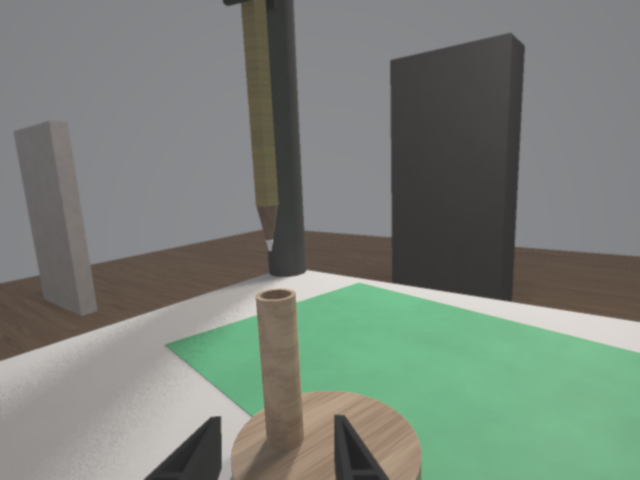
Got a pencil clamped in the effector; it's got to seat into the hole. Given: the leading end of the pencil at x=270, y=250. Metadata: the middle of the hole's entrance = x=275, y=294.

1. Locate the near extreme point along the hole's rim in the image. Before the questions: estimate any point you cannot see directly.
x=276, y=299

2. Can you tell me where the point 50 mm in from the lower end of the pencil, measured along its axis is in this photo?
x=262, y=134

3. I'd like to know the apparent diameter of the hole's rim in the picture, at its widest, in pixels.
32 px

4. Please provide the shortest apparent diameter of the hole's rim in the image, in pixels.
10 px

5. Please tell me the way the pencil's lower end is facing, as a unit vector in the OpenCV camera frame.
[0.05, 0.98, 0.19]

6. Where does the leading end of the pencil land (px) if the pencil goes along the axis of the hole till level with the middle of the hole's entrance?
x=273, y=294

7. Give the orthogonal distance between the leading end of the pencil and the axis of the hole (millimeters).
1.2 mm
